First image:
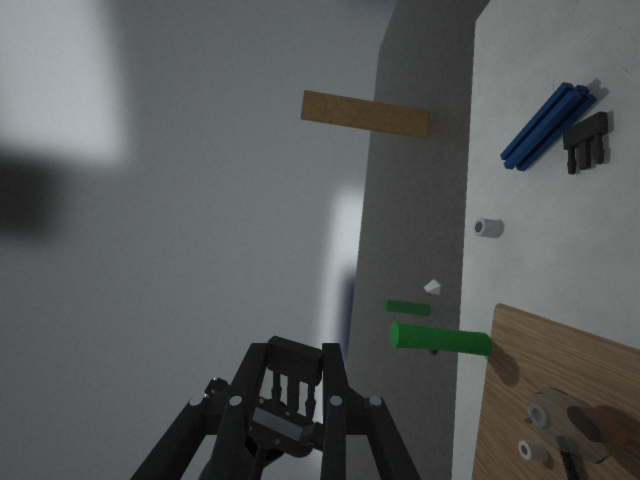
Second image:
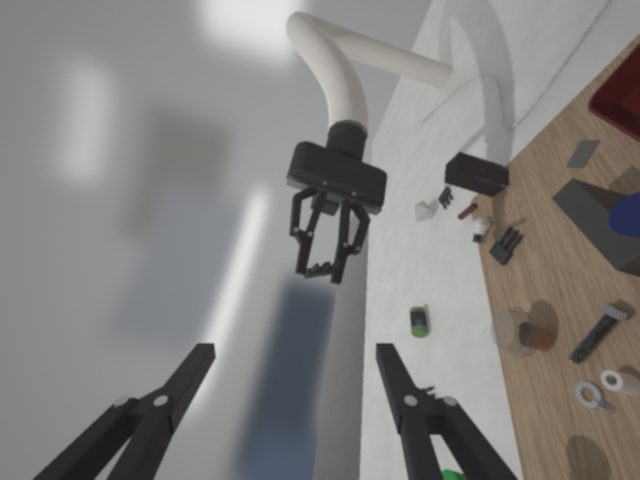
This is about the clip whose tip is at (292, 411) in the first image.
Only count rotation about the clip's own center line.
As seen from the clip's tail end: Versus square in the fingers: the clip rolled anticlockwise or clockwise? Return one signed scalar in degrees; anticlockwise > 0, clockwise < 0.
-23.3
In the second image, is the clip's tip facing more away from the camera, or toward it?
toward
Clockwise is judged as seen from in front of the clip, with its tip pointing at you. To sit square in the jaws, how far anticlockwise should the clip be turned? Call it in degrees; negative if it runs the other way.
-23.3
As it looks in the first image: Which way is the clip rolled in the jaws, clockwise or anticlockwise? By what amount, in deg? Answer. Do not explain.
clockwise, 23.3 degrees
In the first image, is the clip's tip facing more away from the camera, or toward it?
away
